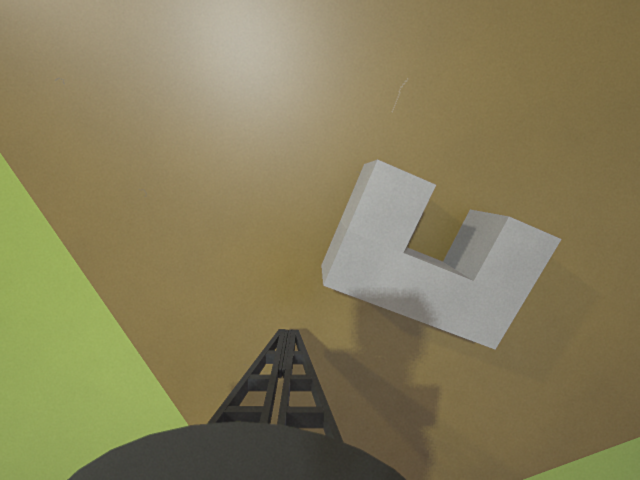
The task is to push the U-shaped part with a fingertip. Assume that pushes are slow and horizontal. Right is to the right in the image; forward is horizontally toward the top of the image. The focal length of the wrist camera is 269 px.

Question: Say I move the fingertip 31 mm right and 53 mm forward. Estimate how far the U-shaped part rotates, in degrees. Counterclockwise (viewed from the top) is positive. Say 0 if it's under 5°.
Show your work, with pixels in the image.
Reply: The push goes from (288, 333) to (358, 218).
In the image, it goes mostly up.
The center of mass is at (424, 260).
The push's line passes left of the center of mass.
Pushing up, left of the center of mass, turns it clockwise.
Answer: -29

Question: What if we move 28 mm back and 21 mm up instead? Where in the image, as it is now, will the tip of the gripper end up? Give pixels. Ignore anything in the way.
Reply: (285, 425)
